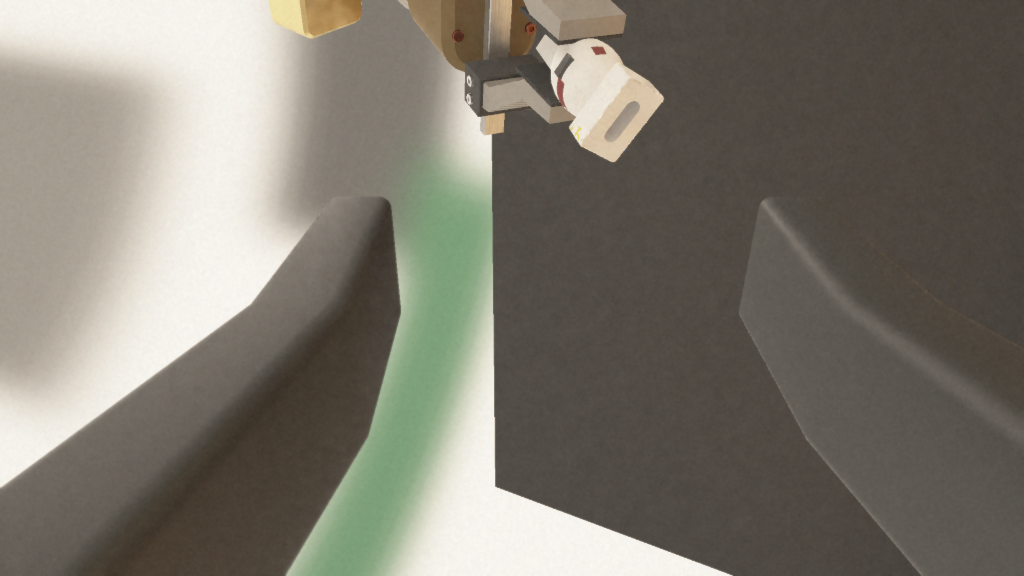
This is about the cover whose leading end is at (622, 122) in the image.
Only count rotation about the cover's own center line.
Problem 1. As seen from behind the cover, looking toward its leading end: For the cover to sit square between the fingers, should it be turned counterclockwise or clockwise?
clockwise
